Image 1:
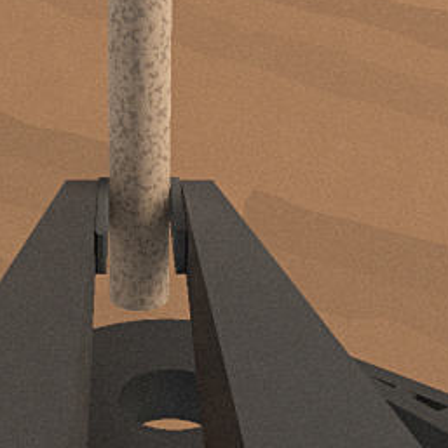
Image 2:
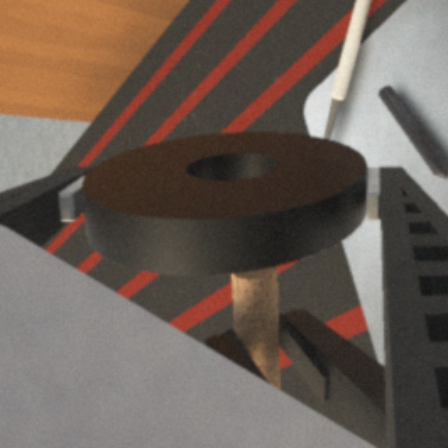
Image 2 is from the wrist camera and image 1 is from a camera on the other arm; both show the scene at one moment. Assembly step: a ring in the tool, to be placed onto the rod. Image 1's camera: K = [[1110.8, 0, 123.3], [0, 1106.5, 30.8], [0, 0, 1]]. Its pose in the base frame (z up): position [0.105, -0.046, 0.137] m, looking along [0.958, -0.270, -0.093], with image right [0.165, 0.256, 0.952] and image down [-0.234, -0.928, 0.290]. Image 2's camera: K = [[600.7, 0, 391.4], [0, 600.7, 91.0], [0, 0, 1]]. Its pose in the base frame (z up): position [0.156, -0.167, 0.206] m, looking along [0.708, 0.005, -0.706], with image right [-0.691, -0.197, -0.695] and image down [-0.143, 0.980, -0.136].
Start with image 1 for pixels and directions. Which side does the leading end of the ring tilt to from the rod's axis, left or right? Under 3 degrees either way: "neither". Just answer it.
neither
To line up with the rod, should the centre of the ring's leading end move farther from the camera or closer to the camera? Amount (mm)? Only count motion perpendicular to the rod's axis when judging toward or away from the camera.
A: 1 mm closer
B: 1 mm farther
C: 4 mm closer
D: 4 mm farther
D
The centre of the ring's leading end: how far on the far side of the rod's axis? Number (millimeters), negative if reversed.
-4
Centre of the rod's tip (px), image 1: (138, 296)
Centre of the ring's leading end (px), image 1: (172, 398)
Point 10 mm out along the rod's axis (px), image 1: (138, 357)
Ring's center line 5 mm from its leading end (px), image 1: (172, 427)
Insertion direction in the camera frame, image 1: [0.00, -0.97, -0.24]
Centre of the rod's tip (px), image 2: (254, 268)
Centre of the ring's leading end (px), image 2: (234, 211)
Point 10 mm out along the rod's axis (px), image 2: (252, 220)
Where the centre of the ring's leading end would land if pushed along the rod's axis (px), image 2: (237, 283)
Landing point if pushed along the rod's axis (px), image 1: (173, 309)
